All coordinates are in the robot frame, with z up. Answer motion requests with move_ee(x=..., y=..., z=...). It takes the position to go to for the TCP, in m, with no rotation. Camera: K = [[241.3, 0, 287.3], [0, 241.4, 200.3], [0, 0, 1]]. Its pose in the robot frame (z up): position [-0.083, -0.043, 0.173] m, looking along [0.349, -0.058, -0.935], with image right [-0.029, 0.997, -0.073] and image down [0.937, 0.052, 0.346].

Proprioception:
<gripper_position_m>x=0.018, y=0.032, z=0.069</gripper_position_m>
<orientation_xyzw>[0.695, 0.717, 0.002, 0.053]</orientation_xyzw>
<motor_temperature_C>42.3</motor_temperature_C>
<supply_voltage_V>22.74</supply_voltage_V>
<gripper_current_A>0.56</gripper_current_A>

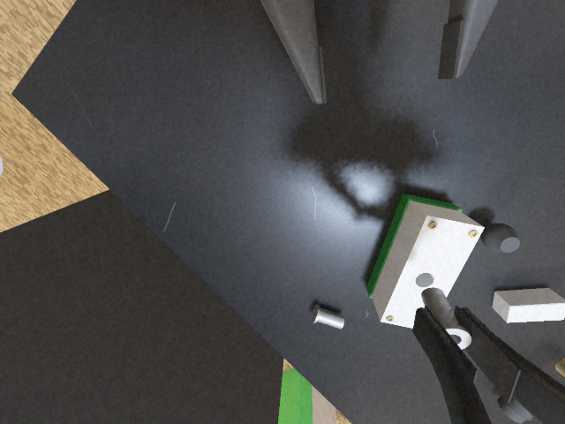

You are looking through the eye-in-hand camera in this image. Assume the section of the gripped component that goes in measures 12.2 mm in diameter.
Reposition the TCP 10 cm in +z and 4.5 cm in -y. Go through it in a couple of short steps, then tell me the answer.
Now at x=0.018, y=0.032, z=0.069
Move by x=0.000, y=-0.045, z=0.100
x: 0.018 + 0.000 = 0.018
y: 0.032 - 0.045 = -0.013
z: 0.069 + 0.100 = 0.169
Final answer: move_ee(x=0.018, y=-0.013, z=0.169)
